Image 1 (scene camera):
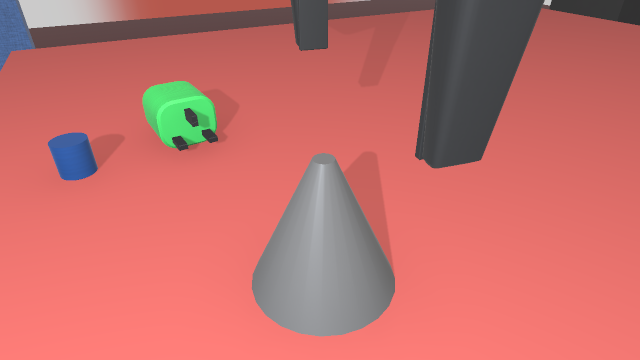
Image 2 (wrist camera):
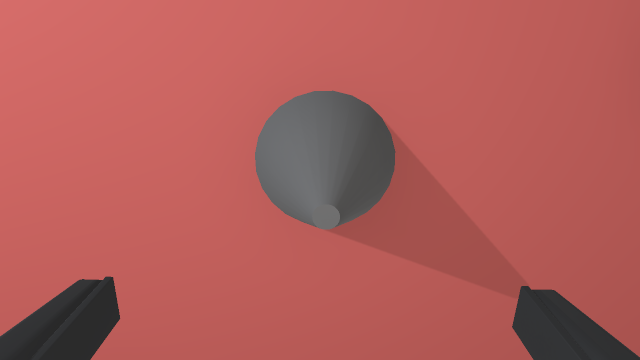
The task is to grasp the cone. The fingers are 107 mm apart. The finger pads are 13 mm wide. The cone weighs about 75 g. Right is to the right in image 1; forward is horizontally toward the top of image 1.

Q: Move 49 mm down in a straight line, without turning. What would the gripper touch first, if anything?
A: Nothing
